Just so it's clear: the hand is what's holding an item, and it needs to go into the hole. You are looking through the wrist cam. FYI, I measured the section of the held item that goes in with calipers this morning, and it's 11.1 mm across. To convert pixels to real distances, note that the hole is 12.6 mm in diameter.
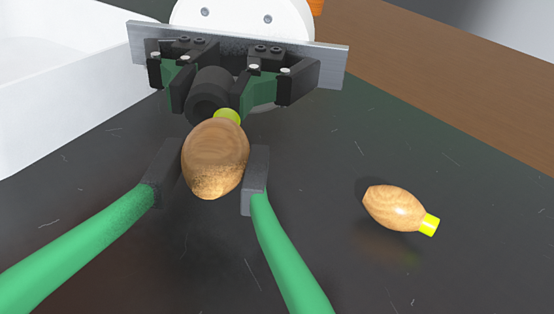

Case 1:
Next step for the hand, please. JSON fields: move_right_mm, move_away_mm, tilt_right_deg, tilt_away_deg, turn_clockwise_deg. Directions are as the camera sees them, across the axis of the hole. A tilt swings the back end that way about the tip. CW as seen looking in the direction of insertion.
{"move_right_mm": -8.7, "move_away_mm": 8.3, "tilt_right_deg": 3, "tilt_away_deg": 0, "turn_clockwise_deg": 0}
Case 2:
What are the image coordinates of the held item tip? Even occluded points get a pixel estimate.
(226, 119)
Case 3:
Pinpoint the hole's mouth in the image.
(206, 112)
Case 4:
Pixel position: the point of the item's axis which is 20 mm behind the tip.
(218, 148)
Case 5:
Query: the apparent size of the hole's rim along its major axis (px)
29
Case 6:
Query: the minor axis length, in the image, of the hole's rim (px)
24
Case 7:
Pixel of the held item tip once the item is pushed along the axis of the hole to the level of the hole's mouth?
(230, 102)
